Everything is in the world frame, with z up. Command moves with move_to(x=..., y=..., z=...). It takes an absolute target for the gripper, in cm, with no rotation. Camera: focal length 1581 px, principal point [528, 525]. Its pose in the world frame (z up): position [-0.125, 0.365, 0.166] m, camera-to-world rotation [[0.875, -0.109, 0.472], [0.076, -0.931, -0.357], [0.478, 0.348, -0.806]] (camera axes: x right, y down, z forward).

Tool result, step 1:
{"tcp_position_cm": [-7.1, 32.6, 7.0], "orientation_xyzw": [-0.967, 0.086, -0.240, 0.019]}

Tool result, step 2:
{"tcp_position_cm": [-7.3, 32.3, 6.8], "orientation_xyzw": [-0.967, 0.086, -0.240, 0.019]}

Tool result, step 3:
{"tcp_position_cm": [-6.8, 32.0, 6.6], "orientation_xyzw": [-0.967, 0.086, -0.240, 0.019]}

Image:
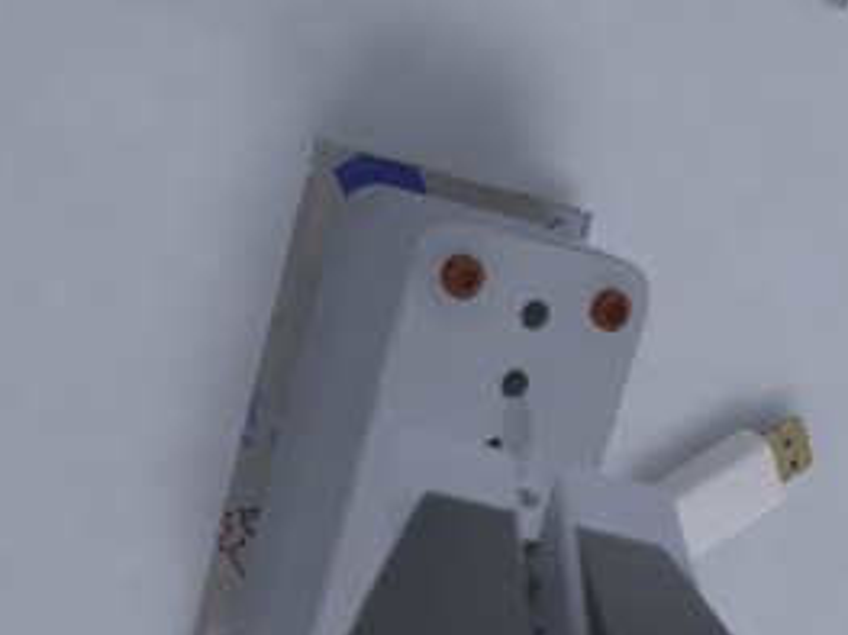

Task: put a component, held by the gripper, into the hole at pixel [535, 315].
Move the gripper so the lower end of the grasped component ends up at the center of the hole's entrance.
move_to(x=-6.0, y=32.6, z=5.5)
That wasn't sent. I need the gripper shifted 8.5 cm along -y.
move_to(x=-6.8, y=23.5, z=6.6)
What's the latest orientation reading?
[-0.967, 0.086, -0.240, 0.019]
